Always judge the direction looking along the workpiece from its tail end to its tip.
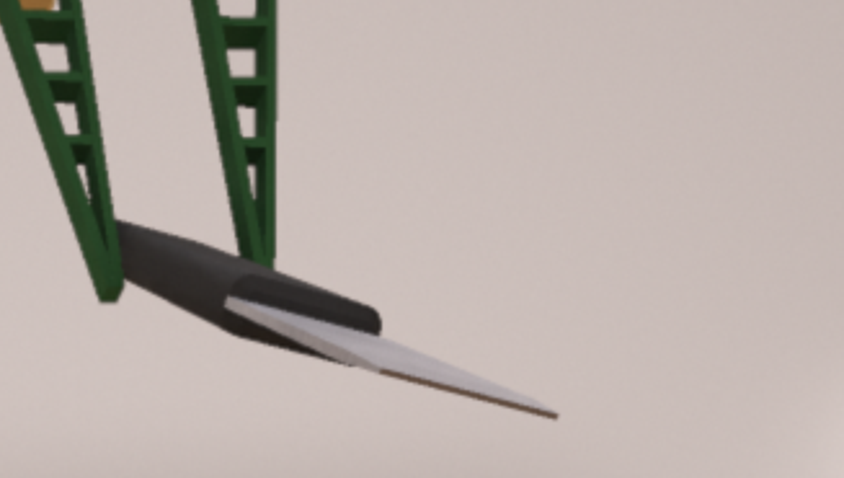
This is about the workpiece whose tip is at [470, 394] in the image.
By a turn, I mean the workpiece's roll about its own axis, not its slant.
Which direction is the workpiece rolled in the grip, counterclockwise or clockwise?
Counterclockwise
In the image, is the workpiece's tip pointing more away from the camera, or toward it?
Toward
